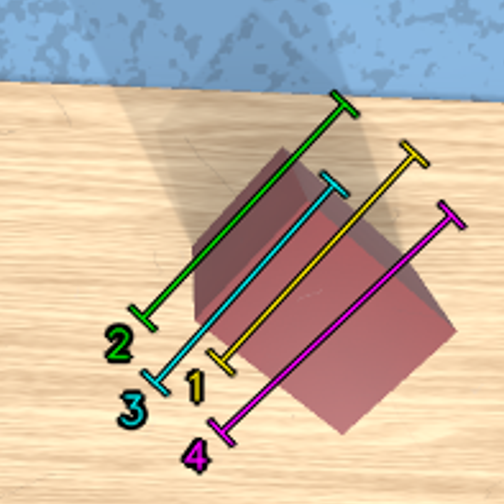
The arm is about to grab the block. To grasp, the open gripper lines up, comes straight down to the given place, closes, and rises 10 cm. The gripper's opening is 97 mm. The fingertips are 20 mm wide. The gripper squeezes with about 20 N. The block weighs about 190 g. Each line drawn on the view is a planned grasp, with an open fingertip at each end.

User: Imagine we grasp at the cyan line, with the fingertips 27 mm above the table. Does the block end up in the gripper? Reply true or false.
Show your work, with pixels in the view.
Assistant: Open fingertips: [155, 383] and [334, 184]
Way in: clear.
The fingers overlap it by 40 mm from their tips.
Width at the pads: 50 mm
Once gripped, the pads press on it head-on.
Weight: about 190 g
Center of mass: [311, 284], 16 mm horizontally from the middle of where it's gripped
The pads can hold that.
Answer: true
